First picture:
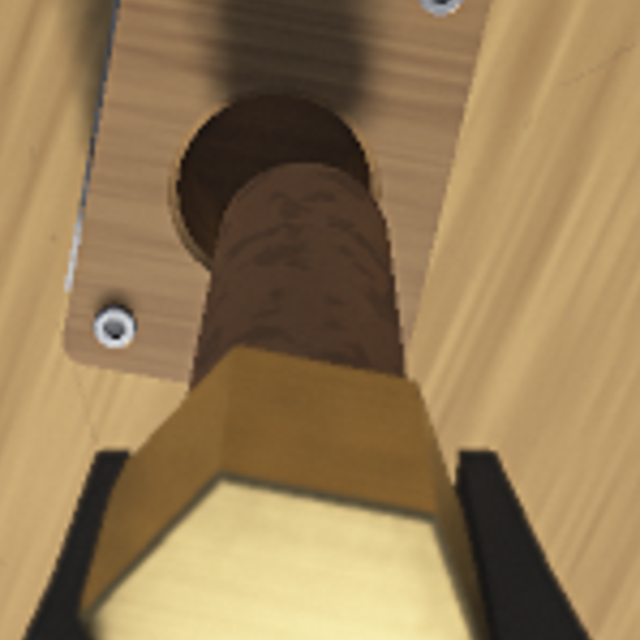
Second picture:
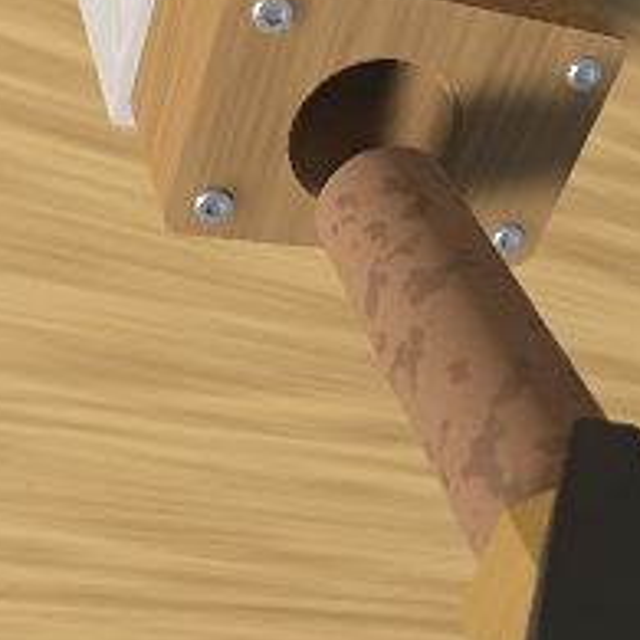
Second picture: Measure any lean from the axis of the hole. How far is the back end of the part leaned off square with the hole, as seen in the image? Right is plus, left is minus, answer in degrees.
2°
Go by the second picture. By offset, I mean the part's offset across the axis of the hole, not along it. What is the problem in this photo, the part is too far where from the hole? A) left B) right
A
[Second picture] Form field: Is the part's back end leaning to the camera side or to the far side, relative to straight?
The back end leans 2° to the camera side.
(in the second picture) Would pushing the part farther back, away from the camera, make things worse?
Yes
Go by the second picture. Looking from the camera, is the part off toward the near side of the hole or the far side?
Far side
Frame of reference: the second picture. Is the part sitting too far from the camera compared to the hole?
Yes
